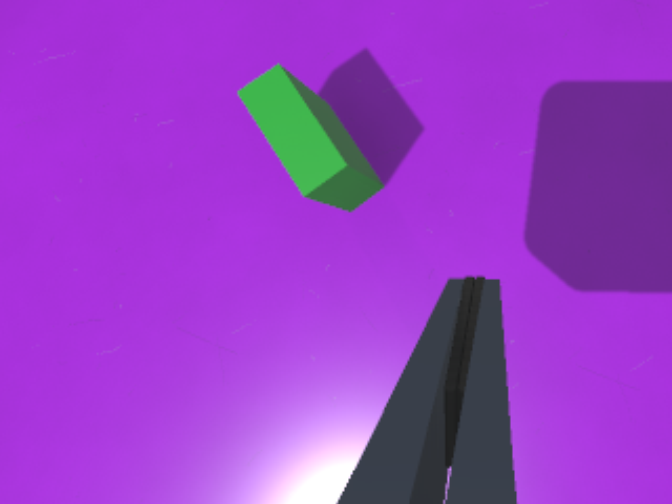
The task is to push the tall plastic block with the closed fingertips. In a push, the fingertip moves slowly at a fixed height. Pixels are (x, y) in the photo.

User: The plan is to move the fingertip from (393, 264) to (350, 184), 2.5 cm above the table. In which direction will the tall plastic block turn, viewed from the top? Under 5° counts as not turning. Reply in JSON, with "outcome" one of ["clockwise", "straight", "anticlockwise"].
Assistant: {"outcome": "straight"}
